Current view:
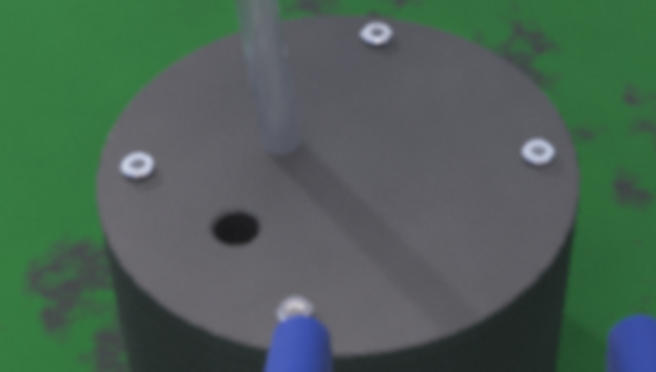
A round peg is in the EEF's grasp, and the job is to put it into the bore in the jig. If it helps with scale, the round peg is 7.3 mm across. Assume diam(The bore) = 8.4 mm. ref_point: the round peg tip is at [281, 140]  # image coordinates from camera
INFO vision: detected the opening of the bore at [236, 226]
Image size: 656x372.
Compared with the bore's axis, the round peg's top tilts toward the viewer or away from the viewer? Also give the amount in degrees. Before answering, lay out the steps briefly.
Tip at [281, 140]
30 mm back along its center line: [259, 22]
If it were straight, that would be at [273, 16]
The difference has a component of 4.3 px toward the viewer
At about 3.59 px/mm, that's 4.3 / 3.59 = 1.2 mm
Its top leans asin(1.2 / 30) = 2° that way, so its tip points away from the viewer
Answer: Toward, 2°
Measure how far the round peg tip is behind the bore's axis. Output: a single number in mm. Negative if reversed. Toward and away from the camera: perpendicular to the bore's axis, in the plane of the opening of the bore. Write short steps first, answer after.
Tip at [281, 140], bore at [236, 226]
Gap along the axis ≈ 1.2 mm
Pushed straight in, it lands at [282, 145]
Its miss has a component of 76.8 px away from the viewer
Scale that way ≈ 3.83 px/mm
Offset = 76.8 / 3.83 = 20.1 mm
Answer: +20.1
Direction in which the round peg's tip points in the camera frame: [0.05, 0.68, 0.73]
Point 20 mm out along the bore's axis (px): [228, 145]
